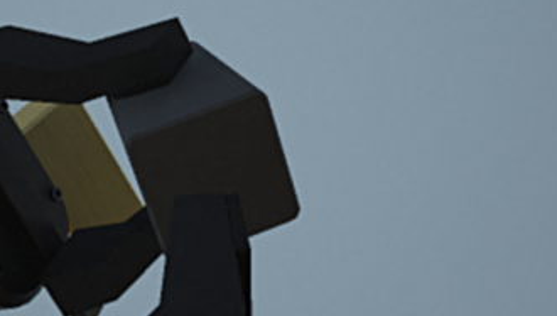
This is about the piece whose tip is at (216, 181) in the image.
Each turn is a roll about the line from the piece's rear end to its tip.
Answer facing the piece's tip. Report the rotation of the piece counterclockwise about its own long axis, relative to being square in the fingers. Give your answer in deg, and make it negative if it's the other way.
-8
